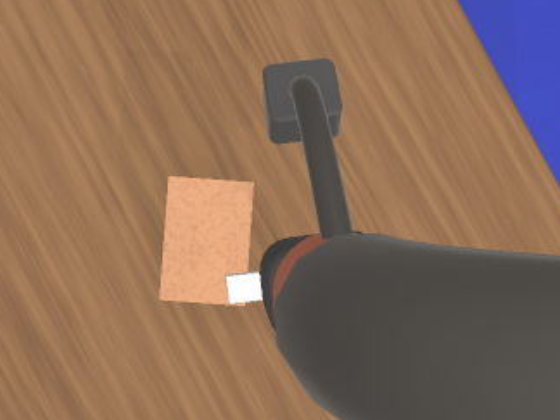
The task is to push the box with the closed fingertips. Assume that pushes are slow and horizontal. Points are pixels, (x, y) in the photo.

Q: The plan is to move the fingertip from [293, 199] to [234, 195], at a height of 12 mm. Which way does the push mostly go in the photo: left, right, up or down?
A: left

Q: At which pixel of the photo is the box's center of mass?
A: [208, 244]

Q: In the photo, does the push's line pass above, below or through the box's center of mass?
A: Above it

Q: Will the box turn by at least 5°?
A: Yes
